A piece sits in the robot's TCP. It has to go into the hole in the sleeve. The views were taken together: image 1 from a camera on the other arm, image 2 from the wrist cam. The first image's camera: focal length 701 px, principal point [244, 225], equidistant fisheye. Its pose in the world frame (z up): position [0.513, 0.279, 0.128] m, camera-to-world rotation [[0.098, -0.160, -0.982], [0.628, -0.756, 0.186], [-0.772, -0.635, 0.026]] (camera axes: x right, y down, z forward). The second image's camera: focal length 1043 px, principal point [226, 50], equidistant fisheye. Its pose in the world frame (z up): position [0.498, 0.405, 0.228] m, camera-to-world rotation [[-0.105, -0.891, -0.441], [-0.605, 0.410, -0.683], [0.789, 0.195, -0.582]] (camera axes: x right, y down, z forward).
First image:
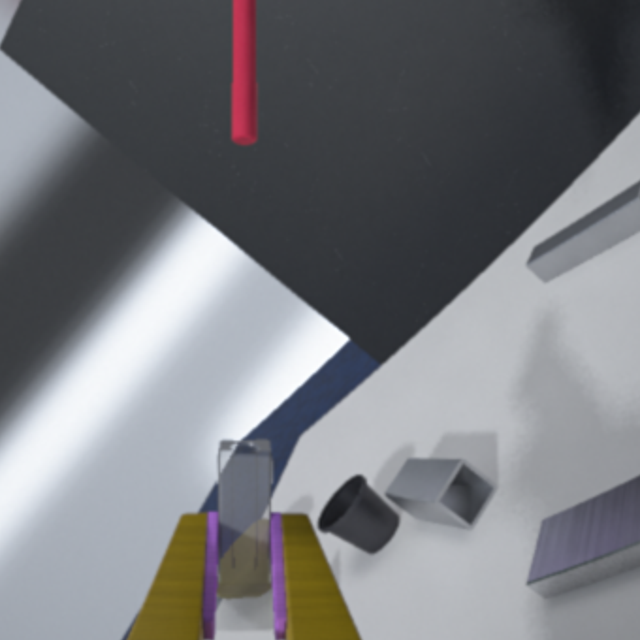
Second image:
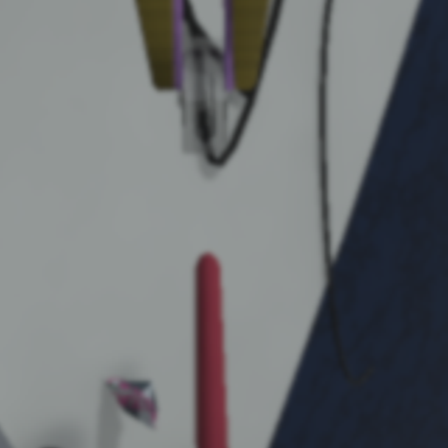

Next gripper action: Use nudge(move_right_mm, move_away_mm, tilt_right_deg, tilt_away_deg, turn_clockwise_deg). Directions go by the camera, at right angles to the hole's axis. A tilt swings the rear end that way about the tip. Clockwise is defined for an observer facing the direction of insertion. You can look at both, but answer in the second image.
nudge(0.0, 0.0, 0, 0, 0)
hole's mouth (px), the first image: [244, 448]
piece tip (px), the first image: [244, 141]
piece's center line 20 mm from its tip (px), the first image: [244, 31]
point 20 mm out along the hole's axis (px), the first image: [244, 332]
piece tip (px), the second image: [207, 270]
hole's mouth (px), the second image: [204, 127]
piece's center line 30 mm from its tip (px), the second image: [210, 394]
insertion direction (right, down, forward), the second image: [-0.03, -0.35, 0.93]
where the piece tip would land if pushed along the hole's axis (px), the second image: [204, 127]
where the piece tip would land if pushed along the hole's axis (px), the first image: [244, 448]
